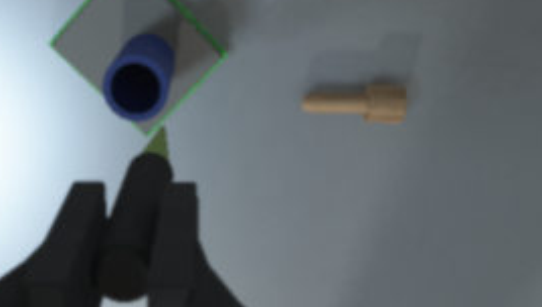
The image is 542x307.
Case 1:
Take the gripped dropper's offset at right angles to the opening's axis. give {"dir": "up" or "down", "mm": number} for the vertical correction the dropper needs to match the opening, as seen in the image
{"dir": "up", "mm": 9.4}

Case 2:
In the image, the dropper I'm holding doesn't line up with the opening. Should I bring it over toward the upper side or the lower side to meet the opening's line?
upper

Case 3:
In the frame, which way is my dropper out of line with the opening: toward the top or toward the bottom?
bottom

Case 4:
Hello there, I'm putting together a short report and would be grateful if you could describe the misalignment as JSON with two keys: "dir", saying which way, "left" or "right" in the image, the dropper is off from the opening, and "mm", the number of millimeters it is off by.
{"dir": "right", "mm": 7.9}

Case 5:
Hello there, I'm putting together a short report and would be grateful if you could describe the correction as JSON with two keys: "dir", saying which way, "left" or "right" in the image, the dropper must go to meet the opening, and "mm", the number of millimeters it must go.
{"dir": "left", "mm": 7.9}
